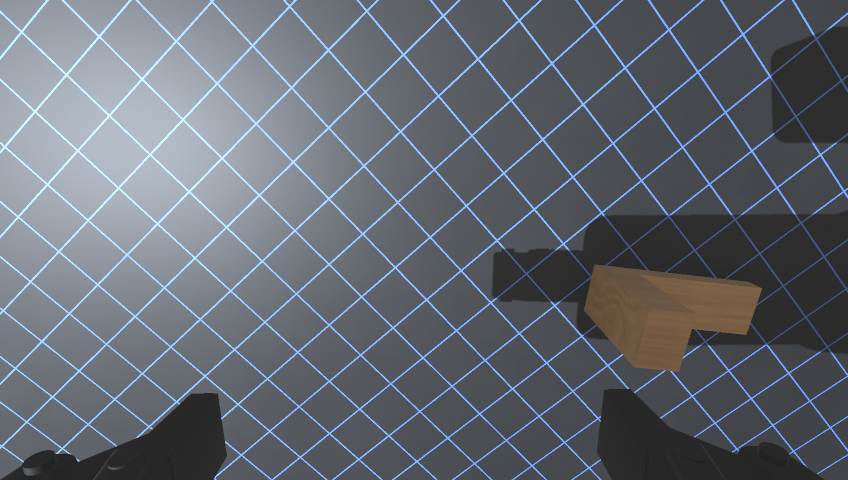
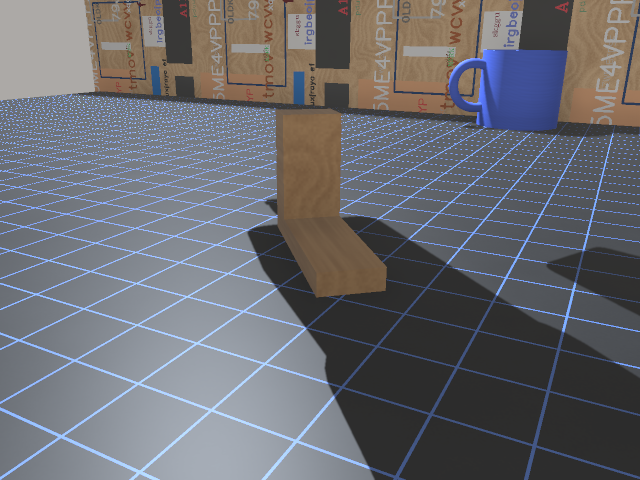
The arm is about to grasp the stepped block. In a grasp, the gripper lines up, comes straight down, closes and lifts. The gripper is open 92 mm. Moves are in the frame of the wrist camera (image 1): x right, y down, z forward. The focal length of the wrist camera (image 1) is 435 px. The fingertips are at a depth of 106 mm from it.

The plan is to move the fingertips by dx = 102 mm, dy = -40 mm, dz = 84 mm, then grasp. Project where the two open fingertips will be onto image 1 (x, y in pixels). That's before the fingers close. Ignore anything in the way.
(546, 252) and (755, 251)

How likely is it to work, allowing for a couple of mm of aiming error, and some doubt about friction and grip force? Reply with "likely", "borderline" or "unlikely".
unlikely

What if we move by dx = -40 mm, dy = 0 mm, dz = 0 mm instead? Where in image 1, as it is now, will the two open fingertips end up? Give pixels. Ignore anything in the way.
(59, 425) and (437, 421)

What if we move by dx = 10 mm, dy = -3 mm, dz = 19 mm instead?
(288, 387) and (608, 384)

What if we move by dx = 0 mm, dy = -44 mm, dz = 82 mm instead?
(310, 243) and (523, 241)
